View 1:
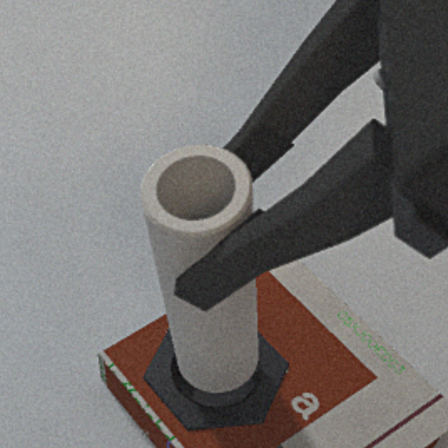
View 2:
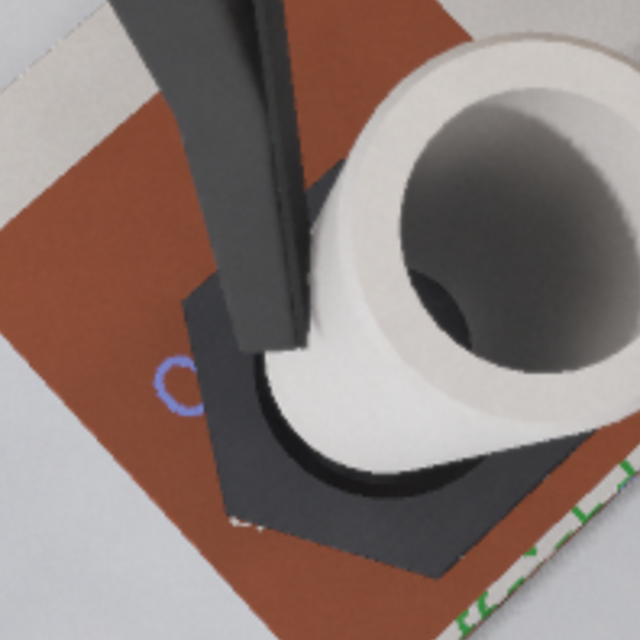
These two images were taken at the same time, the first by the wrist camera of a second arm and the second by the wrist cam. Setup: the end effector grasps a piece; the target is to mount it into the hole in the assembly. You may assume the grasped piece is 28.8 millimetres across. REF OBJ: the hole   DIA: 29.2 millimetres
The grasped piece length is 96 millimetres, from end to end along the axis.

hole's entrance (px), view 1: (216, 369)
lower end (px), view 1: (217, 355)
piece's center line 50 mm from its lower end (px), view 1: (207, 281)
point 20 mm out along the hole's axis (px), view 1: (219, 337)
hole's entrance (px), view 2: (388, 363)
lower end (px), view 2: (387, 350)
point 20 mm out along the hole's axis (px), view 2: (384, 331)
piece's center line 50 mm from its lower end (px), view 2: (448, 302)
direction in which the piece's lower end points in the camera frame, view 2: [-0.16, 0.10, 0.98]
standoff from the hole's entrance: 9.0 mm
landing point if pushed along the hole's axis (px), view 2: (388, 364)
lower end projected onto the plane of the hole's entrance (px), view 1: (216, 369)

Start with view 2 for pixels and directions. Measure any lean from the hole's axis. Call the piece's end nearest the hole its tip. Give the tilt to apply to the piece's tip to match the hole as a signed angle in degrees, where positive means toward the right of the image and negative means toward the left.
+8°

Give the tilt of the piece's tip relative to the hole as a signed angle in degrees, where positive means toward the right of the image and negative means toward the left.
-8°

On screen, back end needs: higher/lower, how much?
Higher, 6°

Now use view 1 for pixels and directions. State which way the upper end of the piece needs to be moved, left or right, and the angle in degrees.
Right, 6 degrees

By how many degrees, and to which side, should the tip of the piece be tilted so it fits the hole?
6° to the left
